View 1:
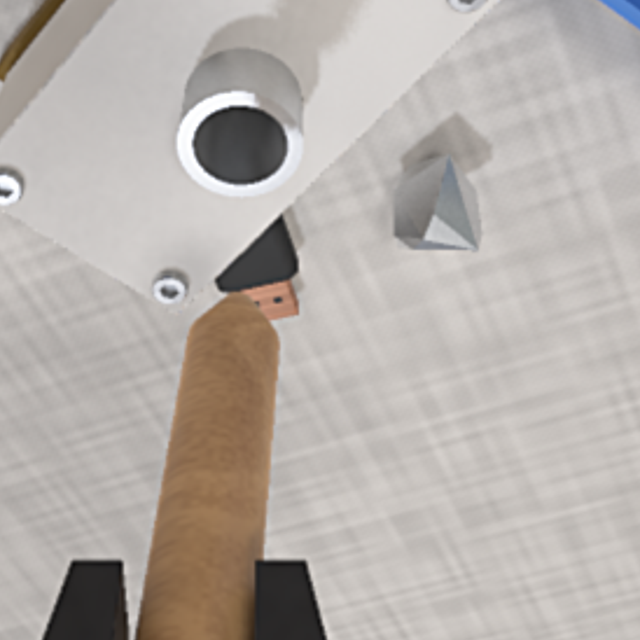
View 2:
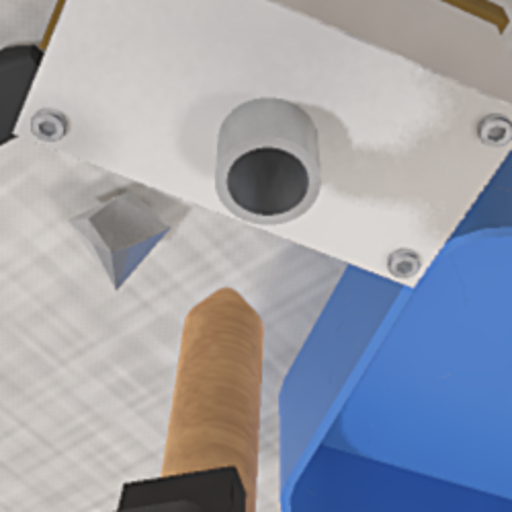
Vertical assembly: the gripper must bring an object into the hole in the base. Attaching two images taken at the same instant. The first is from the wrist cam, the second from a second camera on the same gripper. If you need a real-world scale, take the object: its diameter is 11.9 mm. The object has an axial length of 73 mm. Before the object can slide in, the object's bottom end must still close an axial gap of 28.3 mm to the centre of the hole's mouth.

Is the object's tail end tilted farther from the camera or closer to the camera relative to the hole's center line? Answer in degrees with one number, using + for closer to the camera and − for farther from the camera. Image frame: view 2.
2.6
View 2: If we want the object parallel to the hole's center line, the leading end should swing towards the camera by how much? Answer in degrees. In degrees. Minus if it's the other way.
2.6
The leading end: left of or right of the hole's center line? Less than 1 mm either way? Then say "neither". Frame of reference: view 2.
left
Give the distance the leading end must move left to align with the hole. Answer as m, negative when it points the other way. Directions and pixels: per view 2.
-0.0061
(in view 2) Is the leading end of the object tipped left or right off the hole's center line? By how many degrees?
right, 1.3 degrees
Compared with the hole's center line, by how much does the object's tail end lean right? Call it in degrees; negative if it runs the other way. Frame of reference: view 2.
-1.3
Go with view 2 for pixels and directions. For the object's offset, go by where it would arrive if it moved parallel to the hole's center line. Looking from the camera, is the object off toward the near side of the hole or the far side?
Far side
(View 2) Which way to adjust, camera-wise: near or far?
Near.
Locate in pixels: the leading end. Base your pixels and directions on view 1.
(238, 304)
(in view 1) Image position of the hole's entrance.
(240, 146)
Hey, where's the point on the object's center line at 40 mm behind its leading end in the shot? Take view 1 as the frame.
(205, 566)
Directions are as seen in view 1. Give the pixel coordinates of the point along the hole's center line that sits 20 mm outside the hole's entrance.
(235, 227)
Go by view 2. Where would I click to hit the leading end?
(226, 298)
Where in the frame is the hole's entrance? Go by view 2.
(267, 182)
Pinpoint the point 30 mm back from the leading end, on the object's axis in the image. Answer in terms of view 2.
(212, 448)
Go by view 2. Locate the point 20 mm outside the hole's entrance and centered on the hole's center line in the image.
(267, 253)
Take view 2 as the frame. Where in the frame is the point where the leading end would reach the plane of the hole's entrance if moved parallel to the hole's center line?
(233, 192)
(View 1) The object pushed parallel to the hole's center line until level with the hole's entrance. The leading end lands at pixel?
(244, 181)
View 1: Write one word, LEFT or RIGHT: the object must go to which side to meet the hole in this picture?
LEFT
